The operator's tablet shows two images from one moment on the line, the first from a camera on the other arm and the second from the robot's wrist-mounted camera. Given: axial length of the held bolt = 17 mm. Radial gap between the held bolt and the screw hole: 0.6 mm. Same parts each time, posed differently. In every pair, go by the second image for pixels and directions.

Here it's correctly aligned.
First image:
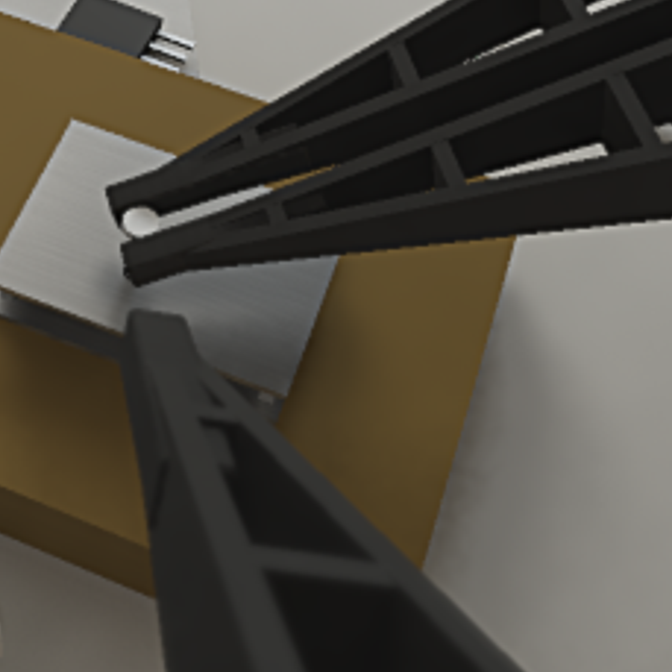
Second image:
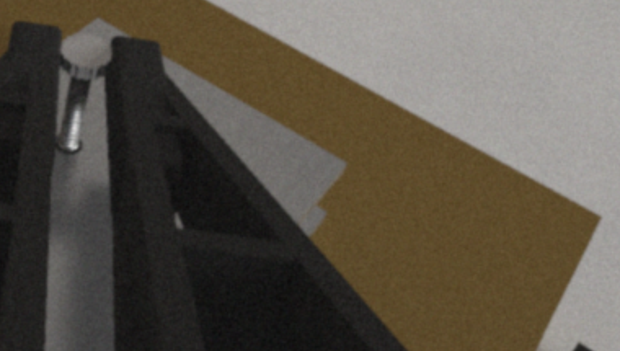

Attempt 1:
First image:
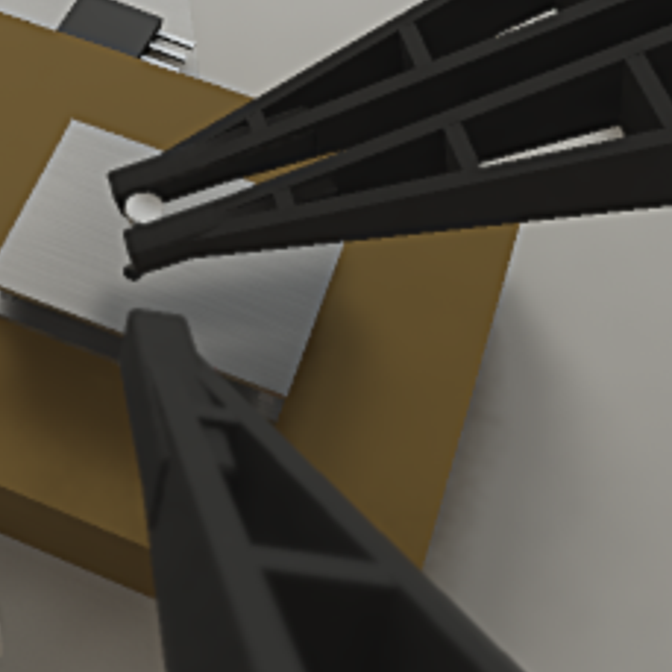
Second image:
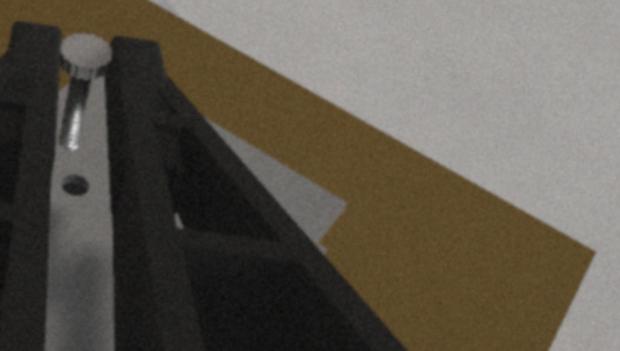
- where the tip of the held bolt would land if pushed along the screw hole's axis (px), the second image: [60, 180]
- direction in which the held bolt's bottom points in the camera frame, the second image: [-0.15, 0.79, 0.60]

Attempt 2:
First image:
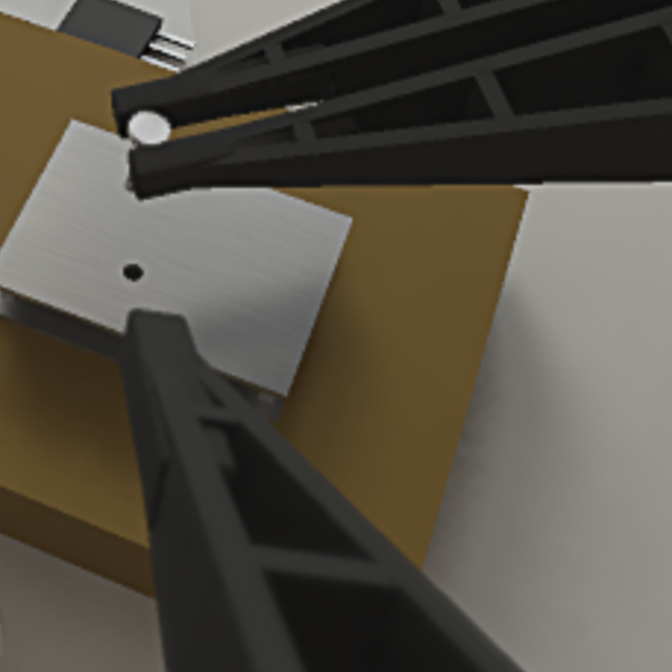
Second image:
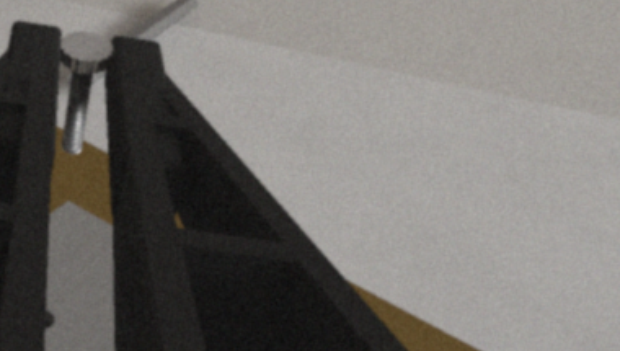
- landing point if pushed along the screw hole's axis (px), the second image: [42, 305]
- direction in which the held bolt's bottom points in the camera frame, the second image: [-0.12, 0.85, 0.51]
